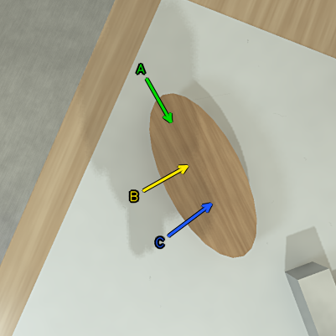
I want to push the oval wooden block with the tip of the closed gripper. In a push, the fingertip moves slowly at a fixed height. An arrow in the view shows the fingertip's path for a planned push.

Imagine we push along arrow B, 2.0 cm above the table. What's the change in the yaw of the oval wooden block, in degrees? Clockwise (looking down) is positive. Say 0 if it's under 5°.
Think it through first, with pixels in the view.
The push goes from [143, 190] to [186, 166].
In the view, it goes mostly right.
The center of mass is at [201, 175].
The push's line passes above the center of mass.
Pushing right, above the center of mass, turns it clockwise.
Answer: 19
